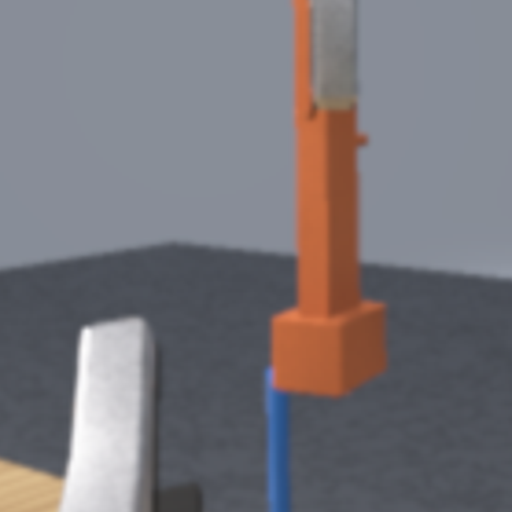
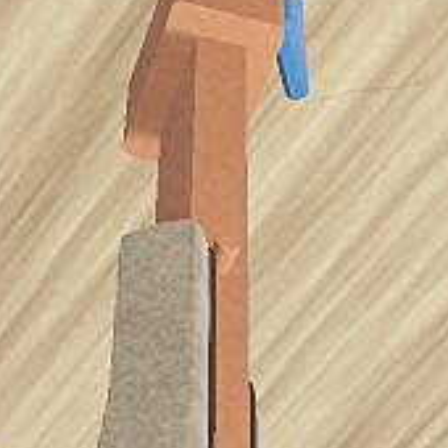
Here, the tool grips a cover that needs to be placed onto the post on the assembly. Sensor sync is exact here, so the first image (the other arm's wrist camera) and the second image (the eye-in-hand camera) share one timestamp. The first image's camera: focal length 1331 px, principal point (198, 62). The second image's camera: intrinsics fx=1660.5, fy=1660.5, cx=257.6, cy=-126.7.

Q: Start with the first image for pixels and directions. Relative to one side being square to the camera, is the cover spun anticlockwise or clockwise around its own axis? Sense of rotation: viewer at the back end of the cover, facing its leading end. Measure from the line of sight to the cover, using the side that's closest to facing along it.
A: Clockwise

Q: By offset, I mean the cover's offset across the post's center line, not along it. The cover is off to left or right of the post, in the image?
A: Right

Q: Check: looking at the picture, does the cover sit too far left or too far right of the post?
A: Too far right

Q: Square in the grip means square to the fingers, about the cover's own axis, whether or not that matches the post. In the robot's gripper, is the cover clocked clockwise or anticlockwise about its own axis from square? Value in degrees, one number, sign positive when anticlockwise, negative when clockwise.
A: -30

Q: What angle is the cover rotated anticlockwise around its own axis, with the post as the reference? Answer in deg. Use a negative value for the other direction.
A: -30

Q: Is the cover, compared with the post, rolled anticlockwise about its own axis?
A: No

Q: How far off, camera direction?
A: 6 mm too close to the camera.

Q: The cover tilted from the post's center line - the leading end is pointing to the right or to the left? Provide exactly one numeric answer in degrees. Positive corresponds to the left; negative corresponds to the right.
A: 0
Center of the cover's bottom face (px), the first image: (331, 379)
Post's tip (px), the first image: (277, 373)
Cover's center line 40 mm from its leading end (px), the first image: (327, 125)
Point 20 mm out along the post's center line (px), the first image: (274, 249)
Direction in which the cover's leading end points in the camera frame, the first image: [0.01, 1.00, -0.01]
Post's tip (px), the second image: (289, 63)
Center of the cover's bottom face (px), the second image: (203, 29)
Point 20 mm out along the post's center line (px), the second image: (296, 185)
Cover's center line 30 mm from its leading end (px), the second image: (198, 222)
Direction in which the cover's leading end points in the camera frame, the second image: [-0.01, -0.49, 0.87]
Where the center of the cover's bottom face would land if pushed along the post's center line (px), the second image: (203, 28)
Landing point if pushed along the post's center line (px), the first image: (331, 381)

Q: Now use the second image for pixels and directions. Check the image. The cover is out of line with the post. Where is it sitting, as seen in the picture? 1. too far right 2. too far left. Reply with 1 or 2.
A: 2
